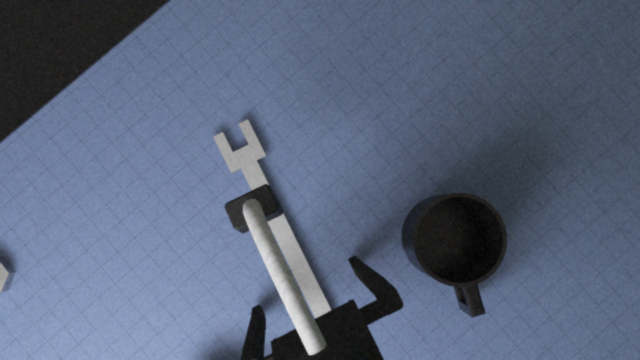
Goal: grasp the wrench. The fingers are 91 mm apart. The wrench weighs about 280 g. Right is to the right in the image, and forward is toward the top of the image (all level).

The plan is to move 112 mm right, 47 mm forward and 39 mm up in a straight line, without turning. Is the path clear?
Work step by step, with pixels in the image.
Path of the gripper's tip: [306, 287] to [434, 237]
Height above the table: 9 mm to 48 mm
After 34 mm, a finger hits the mug at [418, 261].
Answer: No.
